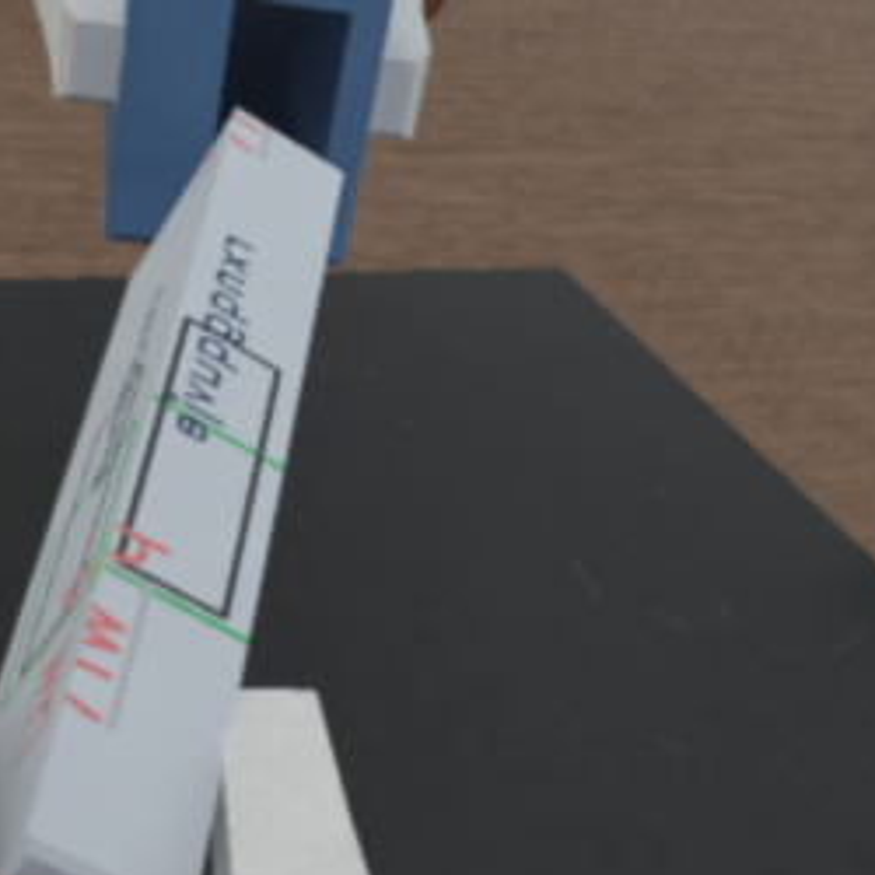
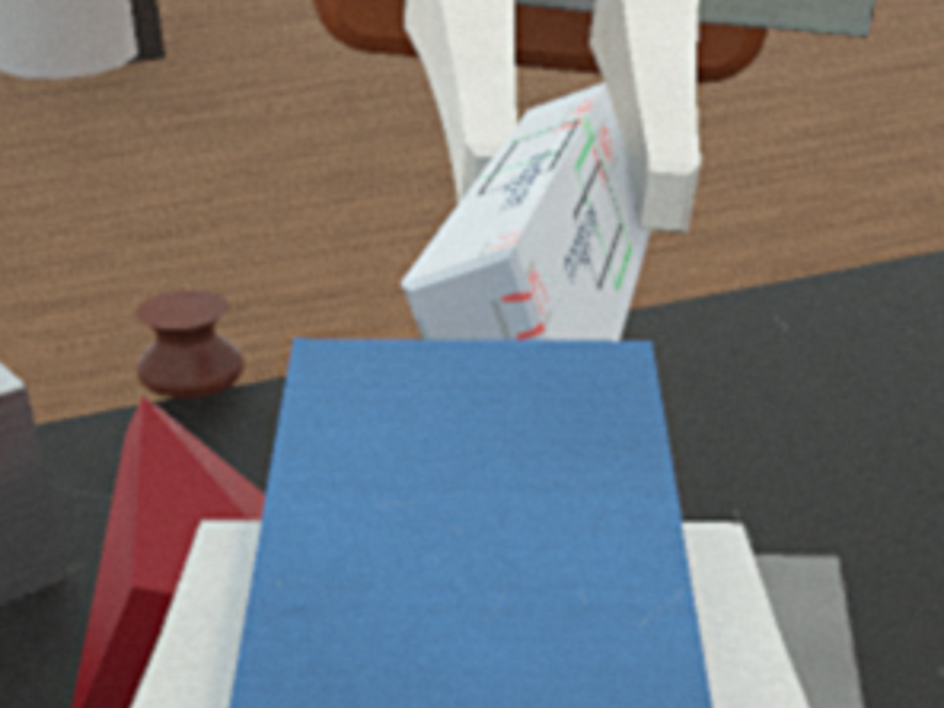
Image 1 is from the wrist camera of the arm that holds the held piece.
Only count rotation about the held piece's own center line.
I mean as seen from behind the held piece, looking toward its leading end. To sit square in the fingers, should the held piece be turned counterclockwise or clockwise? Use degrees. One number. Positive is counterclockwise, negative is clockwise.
26
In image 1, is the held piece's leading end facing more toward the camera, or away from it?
away
